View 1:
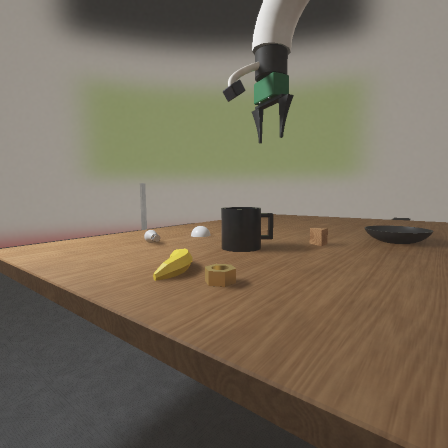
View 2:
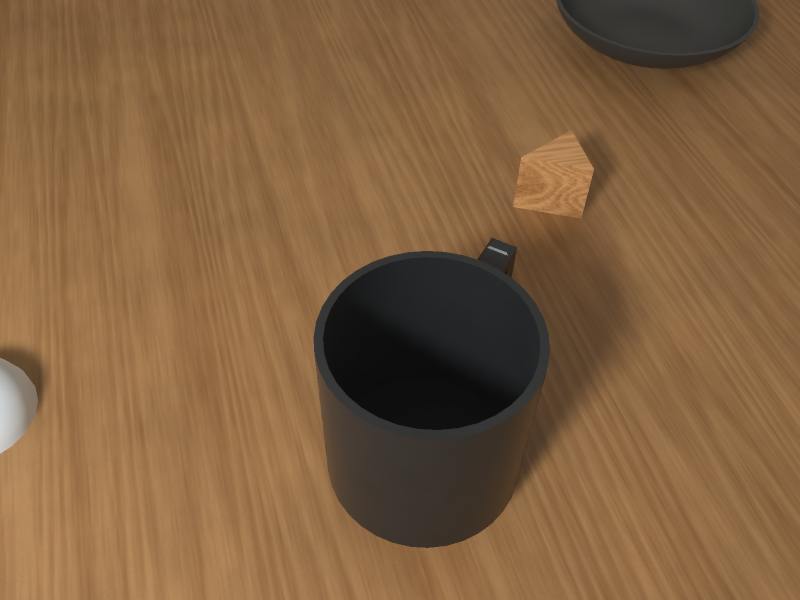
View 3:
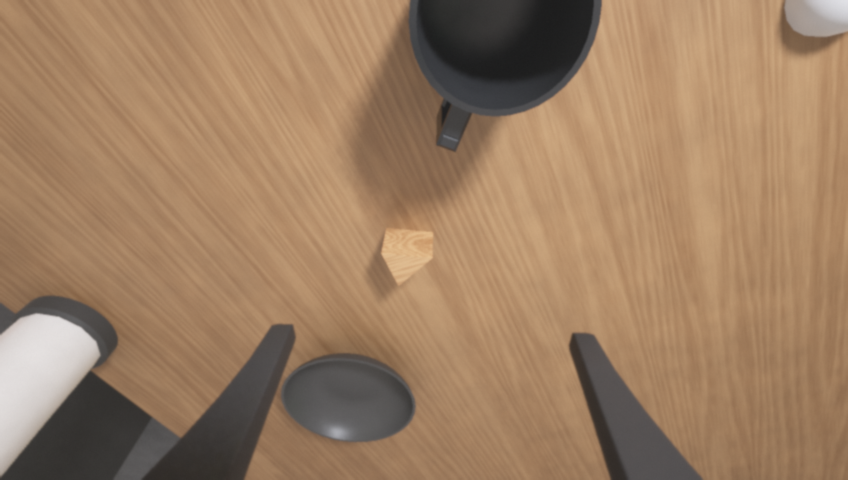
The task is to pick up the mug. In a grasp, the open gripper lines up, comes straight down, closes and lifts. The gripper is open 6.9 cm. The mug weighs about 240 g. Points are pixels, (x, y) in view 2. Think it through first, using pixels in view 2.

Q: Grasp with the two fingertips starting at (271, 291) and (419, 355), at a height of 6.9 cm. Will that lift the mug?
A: Way in: clear.
The fingers overlap it by 2.0 cm from their tips.
Width at the pads: 0.2 cm
Once gripped, the pads press on it head-on.
Weight: about 240 g
Center of mass: (432, 401), 4.1 cm horizontally from the middle of where it's gripped
The pads can hold that.
Answer: Yes
